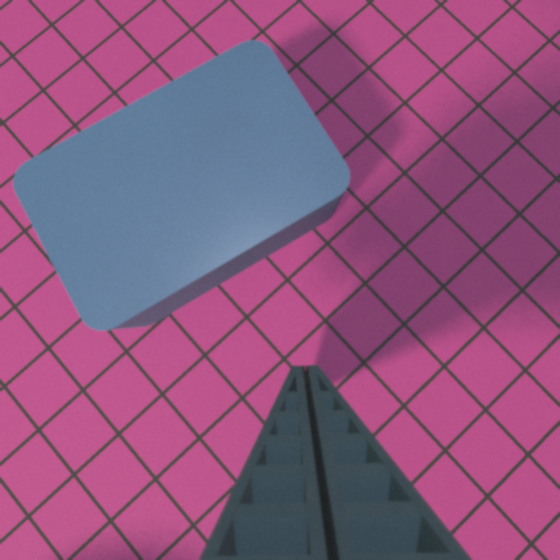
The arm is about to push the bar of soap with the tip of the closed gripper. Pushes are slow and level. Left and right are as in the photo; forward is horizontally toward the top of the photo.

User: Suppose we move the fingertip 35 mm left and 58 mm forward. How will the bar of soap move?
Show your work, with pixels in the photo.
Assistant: The push goes from (304, 387) to (199, 207).
In the photo, it goes mostly up.
The center of mass is at (193, 194). Projected to the push's height, it's at (196, 198).
The push's line passes through the center of mass.
Pushing up, through the center of mass, slides it with almost no turn.
Answer: It slides along with almost no turn.

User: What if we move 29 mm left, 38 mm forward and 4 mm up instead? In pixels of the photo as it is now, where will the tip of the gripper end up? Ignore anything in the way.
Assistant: (213, 263)

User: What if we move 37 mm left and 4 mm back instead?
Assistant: (187, 399)

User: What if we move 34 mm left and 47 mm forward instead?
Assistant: (199, 240)
